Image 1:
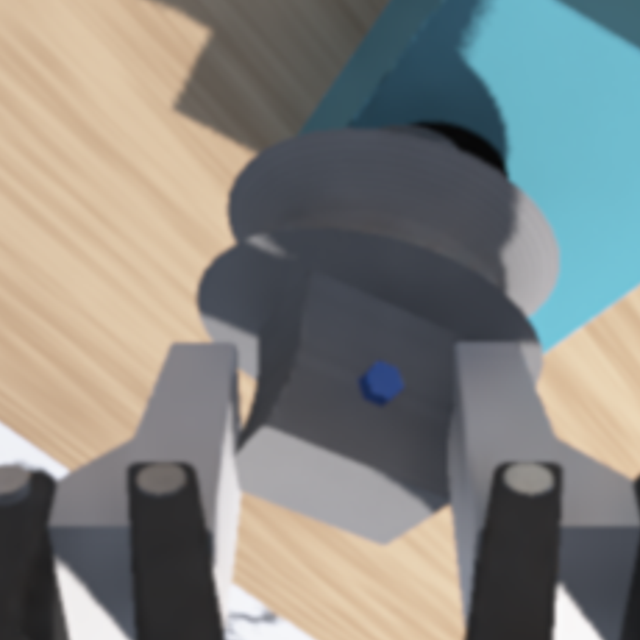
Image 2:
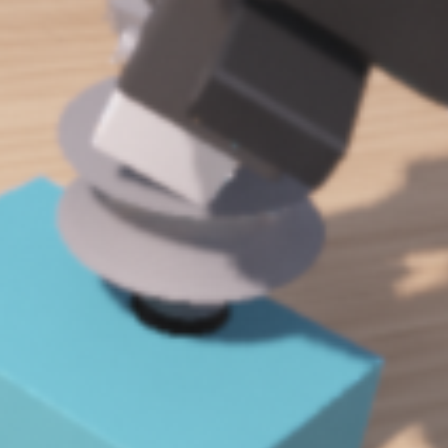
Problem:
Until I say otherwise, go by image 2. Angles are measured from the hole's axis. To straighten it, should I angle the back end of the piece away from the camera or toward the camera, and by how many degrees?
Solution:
Away from the camera, 2 degrees
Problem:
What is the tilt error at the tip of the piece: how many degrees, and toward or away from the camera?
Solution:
2° away from the camera
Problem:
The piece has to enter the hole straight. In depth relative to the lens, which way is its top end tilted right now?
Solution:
Toward the lens
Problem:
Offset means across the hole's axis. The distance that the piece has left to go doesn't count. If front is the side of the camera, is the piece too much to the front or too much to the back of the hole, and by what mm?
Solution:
Too much to the back, 4.4 mm.
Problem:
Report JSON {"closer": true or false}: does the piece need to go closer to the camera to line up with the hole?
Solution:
{"closer": true}
